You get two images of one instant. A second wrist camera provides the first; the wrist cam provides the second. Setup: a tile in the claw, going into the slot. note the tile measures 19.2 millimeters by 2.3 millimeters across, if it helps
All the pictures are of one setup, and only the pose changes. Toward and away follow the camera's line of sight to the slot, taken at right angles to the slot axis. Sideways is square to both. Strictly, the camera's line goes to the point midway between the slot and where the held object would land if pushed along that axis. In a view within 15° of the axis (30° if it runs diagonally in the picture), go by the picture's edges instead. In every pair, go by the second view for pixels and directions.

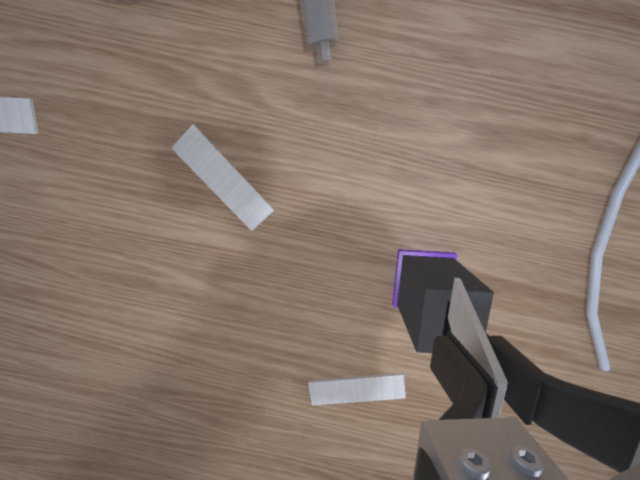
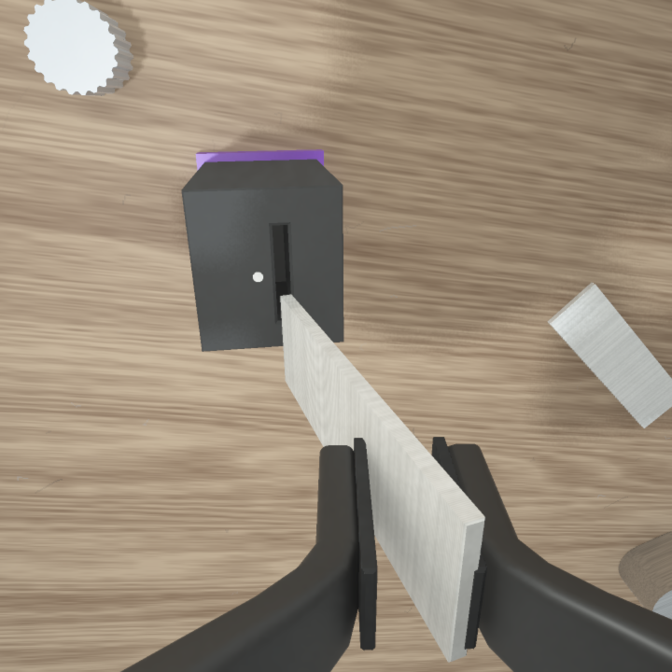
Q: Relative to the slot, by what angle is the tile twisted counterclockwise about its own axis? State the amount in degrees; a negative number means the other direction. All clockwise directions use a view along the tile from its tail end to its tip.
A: 0.0
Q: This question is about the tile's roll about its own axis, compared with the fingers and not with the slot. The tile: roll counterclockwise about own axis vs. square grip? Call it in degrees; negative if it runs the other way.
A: 0.0
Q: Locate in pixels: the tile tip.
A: [287, 338]
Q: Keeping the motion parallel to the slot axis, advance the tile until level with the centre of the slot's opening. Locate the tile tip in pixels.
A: [287, 334]

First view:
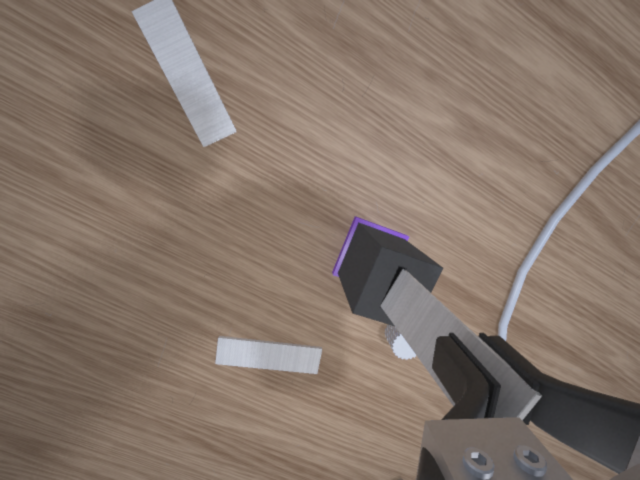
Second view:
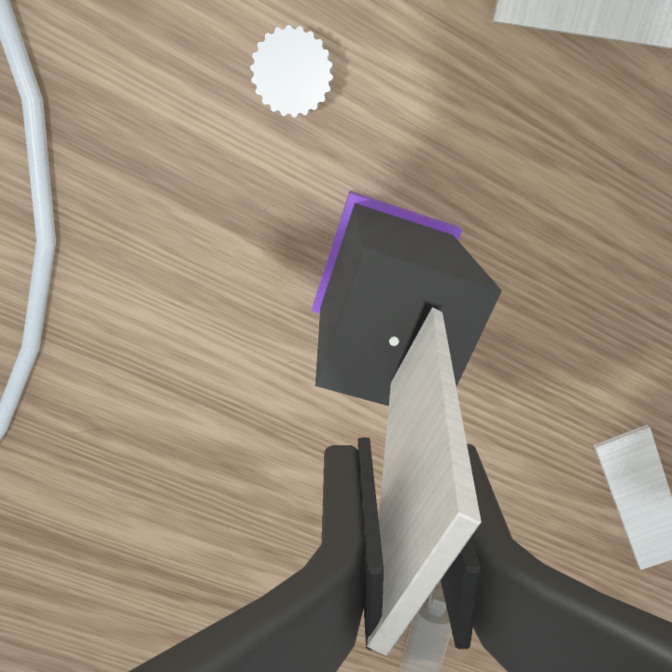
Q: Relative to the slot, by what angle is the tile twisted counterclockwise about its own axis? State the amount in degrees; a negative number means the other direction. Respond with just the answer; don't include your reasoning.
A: -6.3
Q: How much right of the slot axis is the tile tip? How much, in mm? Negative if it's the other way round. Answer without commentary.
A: 0.0
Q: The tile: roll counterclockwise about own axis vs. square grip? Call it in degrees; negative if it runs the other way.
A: -25.0
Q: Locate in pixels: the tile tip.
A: [415, 348]
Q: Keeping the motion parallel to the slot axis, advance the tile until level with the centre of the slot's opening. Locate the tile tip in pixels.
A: [415, 347]

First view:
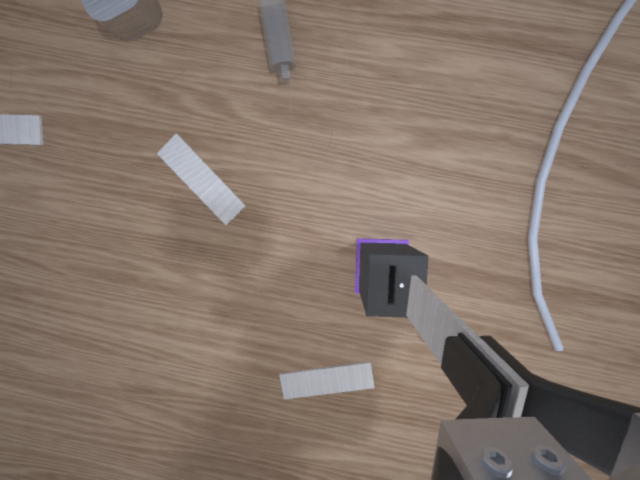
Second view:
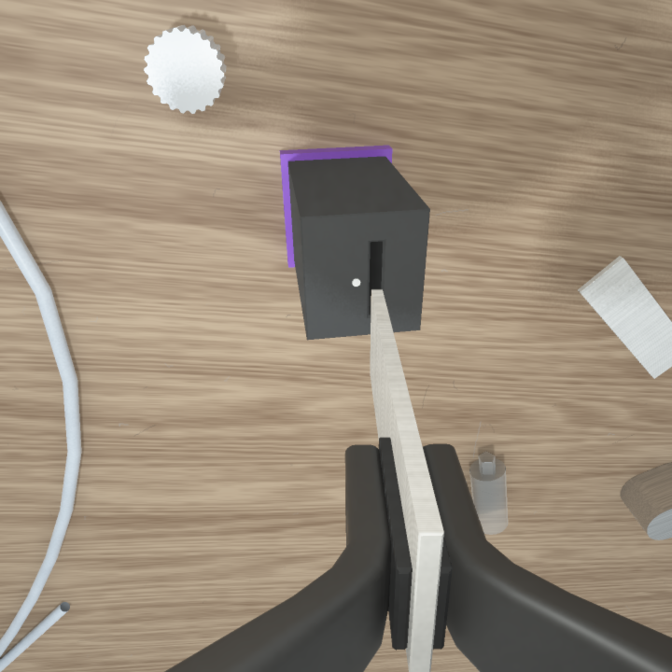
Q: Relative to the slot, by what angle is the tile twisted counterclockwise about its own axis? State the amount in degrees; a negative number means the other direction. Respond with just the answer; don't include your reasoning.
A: -0.9
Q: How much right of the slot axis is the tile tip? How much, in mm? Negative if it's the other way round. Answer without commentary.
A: -4.4
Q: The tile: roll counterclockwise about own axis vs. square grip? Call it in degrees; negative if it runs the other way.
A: 0.0
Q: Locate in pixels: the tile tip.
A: [375, 332]
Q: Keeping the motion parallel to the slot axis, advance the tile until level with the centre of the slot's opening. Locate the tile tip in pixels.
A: [358, 285]

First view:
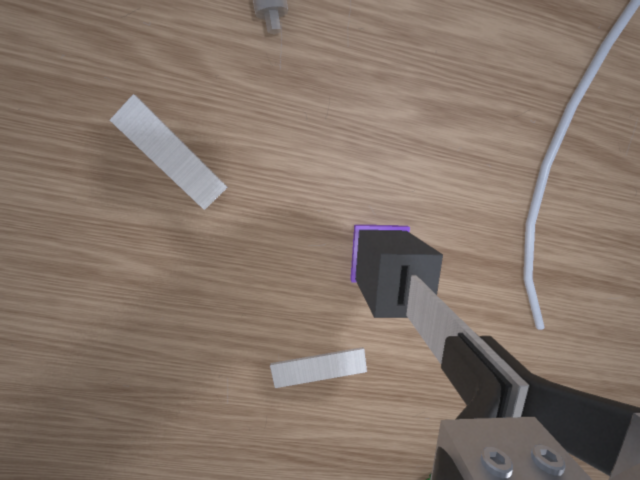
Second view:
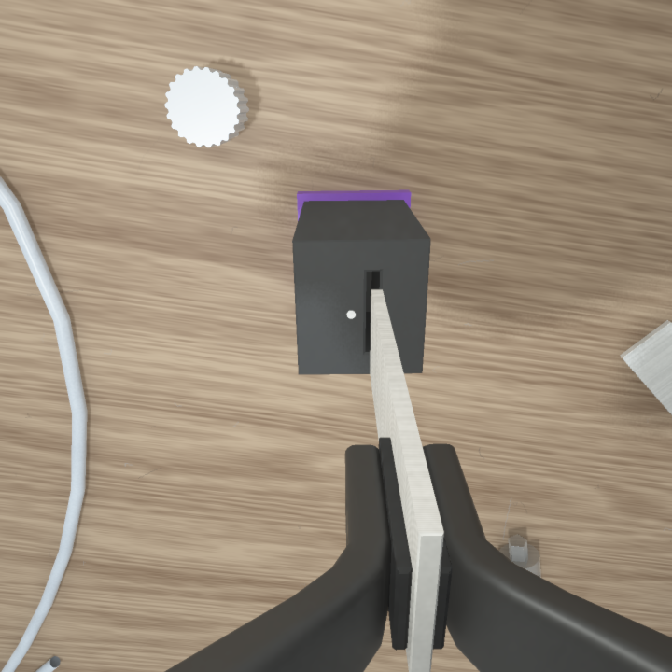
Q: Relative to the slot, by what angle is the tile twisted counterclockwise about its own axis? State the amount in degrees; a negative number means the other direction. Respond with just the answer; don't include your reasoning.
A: 0.0
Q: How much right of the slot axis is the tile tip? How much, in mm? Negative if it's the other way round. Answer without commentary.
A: 0.0
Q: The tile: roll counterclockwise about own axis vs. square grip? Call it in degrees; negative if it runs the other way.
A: 0.0
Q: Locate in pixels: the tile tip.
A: [375, 332]
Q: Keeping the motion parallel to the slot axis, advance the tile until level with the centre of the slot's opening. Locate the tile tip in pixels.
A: [372, 313]

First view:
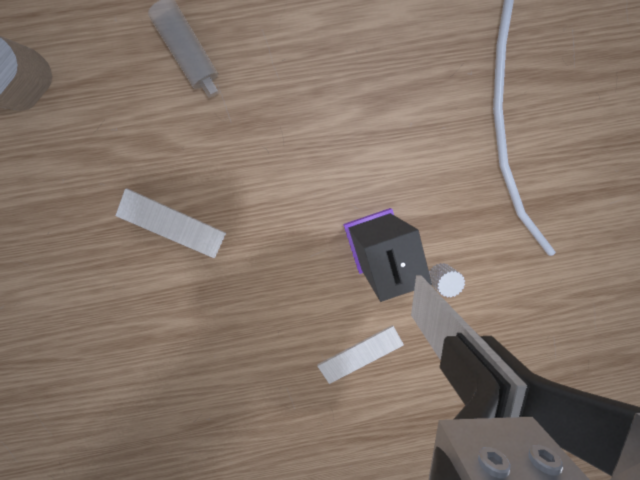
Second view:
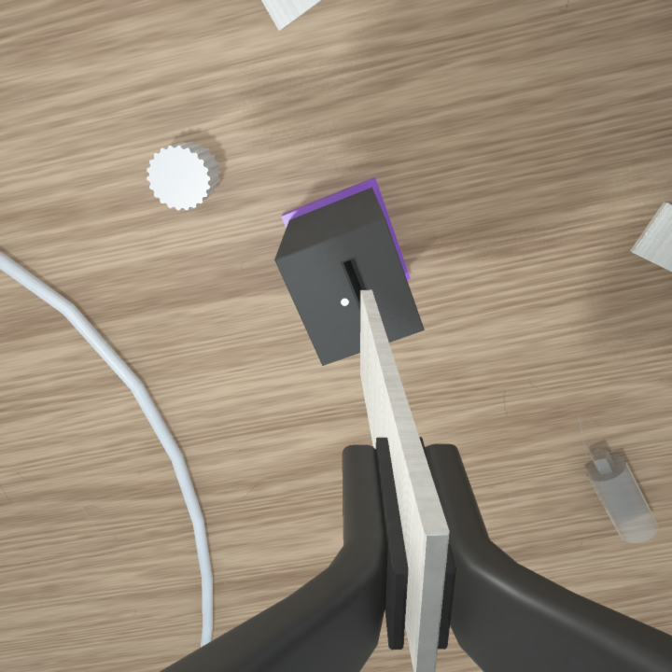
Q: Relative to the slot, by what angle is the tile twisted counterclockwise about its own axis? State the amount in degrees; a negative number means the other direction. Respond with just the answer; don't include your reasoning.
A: -20.7
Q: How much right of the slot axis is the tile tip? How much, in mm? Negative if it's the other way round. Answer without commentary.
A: -0.4
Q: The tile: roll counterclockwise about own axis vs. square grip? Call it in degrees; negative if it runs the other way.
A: 0.0
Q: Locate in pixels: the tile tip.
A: [365, 332]
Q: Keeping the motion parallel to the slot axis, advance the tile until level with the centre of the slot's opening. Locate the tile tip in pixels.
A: [359, 287]

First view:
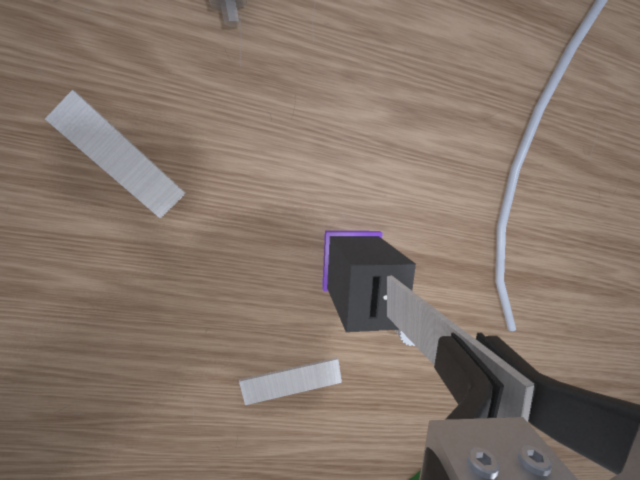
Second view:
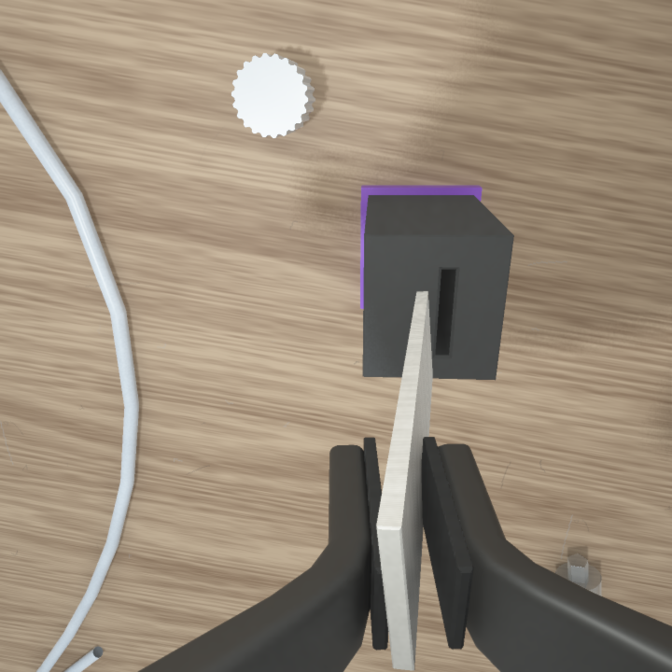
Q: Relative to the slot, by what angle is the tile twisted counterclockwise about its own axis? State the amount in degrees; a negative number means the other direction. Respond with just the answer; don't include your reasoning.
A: 6.3
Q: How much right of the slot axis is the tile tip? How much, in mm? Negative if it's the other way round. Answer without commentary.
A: -5.2
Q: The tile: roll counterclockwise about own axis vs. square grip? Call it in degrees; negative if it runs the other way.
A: 6.3
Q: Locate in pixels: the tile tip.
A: [425, 334]
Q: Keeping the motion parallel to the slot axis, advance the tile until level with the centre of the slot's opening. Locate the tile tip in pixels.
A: [423, 326]
